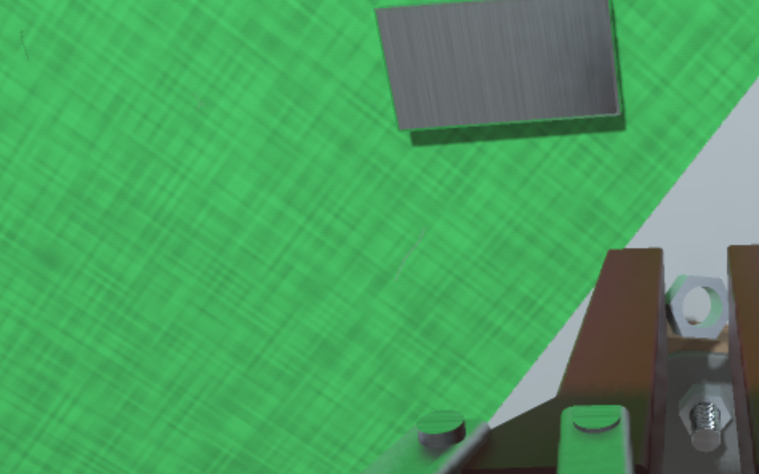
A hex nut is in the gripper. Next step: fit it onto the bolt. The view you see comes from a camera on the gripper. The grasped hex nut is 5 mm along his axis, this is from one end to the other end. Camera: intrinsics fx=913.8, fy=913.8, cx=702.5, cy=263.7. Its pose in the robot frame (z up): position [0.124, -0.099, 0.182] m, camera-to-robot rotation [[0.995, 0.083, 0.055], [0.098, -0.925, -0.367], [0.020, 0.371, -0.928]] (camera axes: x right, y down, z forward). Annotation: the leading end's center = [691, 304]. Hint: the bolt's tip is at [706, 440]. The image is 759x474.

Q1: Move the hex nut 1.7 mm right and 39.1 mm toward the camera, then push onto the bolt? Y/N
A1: No. That move goes the wrong way. Swing the hex nut's rear end 19° left and 19° away from the camera, pivoting on its leading end. Move the hex nut 1.7 mm right and 39.1 mm away from the camera. Then slide it straight on.
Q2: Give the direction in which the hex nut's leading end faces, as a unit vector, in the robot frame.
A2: [-0.29, -0.35, -0.89]
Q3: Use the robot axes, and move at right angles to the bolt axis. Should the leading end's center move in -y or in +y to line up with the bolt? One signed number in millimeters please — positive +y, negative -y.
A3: -38.6
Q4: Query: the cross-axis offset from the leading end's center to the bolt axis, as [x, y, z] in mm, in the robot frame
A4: [6.7, -38.6, 0.0]
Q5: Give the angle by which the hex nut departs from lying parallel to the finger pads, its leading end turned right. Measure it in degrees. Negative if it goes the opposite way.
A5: -20
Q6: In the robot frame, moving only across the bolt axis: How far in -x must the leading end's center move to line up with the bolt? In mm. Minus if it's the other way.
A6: -6.7
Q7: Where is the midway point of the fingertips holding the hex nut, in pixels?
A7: [696, 302]
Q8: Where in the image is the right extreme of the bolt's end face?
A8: [720, 439]
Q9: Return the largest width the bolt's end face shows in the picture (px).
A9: 29 px
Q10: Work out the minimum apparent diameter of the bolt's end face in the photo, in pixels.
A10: 25 px
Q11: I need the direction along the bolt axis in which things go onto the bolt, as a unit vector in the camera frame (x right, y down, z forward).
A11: [-0.02, -0.37, 0.93]
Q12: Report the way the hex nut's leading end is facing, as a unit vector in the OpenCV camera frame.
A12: [-0.34, -0.03, 0.94]
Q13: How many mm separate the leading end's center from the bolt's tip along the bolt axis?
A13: 20.8 mm
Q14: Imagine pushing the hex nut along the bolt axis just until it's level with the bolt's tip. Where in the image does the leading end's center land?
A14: [690, 258]
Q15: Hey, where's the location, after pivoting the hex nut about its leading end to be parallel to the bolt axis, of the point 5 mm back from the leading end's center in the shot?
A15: [692, 318]
